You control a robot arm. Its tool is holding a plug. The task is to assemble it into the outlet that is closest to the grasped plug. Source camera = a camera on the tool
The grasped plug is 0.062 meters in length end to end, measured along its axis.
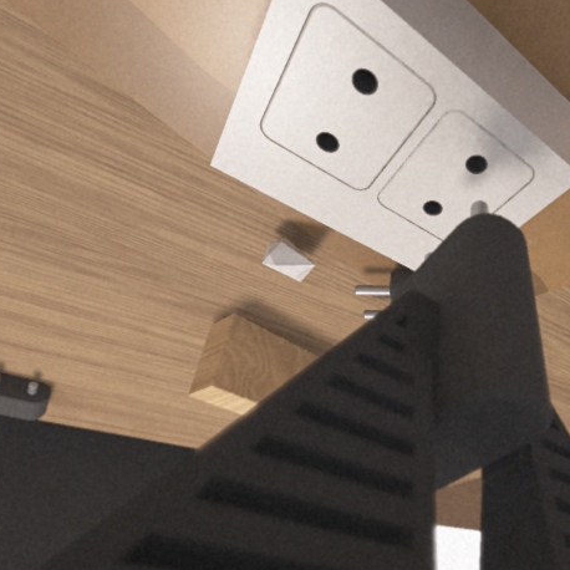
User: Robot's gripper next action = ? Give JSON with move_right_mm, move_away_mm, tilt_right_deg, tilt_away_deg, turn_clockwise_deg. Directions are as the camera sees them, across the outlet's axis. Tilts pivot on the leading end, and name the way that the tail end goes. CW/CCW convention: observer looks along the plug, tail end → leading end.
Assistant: {"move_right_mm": -0.9, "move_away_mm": 0.2, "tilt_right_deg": -1, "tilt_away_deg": 11, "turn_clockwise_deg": 0}
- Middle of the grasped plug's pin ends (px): [454, 233]
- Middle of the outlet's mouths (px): [453, 187]
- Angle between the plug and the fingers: 0°

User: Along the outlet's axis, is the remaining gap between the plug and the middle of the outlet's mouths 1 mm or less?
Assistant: No
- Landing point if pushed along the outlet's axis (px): [456, 187]
